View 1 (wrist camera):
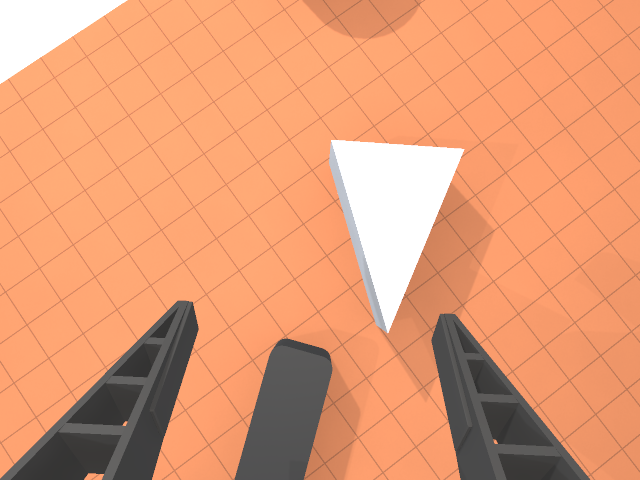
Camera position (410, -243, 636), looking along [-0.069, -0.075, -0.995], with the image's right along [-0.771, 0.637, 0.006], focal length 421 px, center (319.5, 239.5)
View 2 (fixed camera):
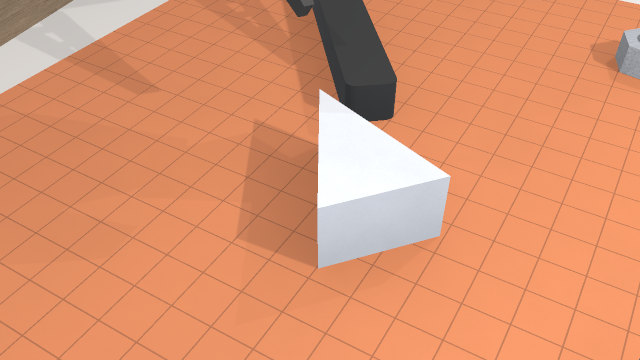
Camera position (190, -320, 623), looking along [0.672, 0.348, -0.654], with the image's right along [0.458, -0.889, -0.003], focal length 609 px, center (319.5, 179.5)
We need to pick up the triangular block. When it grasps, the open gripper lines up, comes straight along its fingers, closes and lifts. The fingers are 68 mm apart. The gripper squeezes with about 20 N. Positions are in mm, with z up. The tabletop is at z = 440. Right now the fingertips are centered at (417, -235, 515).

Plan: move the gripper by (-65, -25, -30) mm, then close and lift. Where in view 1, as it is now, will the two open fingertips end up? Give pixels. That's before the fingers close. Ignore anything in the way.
(316, 141) and (500, 151)

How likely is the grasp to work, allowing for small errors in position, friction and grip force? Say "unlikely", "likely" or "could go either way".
unlikely

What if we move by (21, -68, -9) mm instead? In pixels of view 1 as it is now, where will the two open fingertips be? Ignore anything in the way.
(19, 186) and (235, 197)
